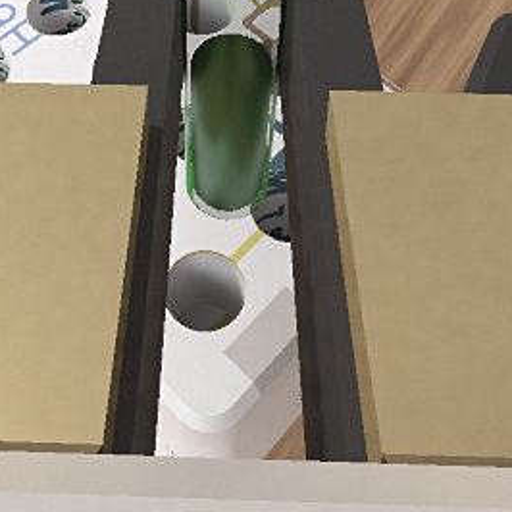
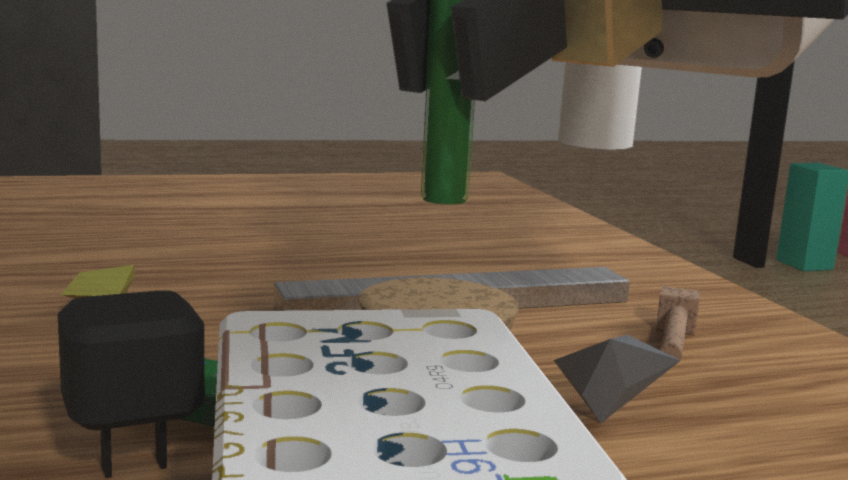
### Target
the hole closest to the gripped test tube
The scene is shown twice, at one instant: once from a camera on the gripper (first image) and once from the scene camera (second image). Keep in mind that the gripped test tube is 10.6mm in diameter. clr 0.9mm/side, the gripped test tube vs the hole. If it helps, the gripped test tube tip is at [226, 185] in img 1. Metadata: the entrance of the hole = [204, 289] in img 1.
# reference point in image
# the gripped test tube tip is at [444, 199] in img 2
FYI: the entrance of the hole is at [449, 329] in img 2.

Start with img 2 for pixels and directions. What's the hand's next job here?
Shift the gripped test tube 2.9 mm right. Then guide it straight in.
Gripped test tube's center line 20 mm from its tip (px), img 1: [230, 96]
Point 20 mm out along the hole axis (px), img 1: [205, 227]
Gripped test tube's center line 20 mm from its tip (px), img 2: [449, 108]
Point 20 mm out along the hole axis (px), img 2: [454, 243]
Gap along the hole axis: 29.5 mm
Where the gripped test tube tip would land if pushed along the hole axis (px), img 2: [436, 327]
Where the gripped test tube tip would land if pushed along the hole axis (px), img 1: [223, 283]
